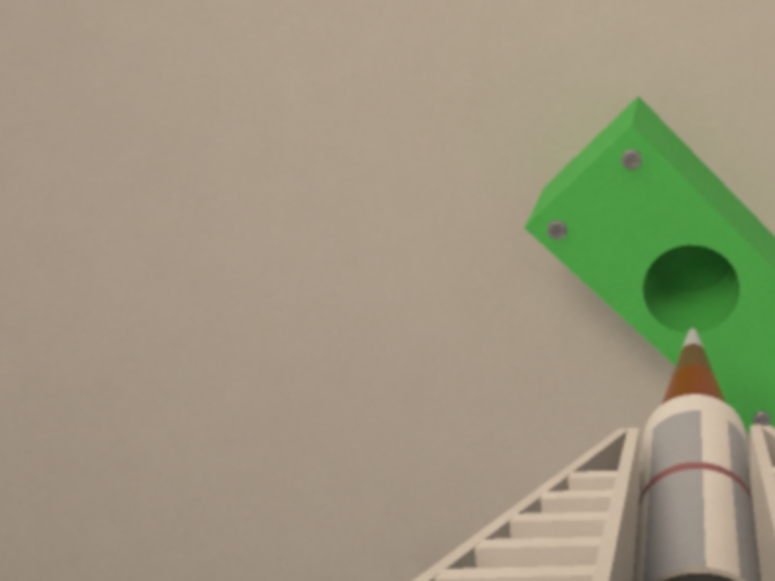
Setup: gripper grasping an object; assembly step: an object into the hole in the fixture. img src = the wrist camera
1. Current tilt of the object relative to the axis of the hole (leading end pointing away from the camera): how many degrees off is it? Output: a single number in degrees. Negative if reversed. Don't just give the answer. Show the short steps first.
If it were straight, the object would be seen about 27° from end-on
It's seen about 27° from end-on
Its back end leans 27 - 27 = 0°
Final answer: 0

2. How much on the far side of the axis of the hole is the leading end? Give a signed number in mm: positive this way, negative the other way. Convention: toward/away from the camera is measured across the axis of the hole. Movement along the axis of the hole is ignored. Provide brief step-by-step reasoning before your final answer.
Leading end at (692, 332), hole at (691, 290)
Gap along the axis ≈ 28.1 mm
Pushed straight in, it lands at (691, 279)
Its miss has a component of 10.6 px closer to the camera
Scale that way ≈ 3.84 px/mm
Offset = 10.6 / 3.84 = 2.8 mm
Final answer: -2.8
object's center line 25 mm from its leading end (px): (693, 393)
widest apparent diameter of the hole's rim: 97 px
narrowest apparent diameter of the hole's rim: 88 px
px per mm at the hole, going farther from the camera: 3.8
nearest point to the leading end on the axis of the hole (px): (692, 344)
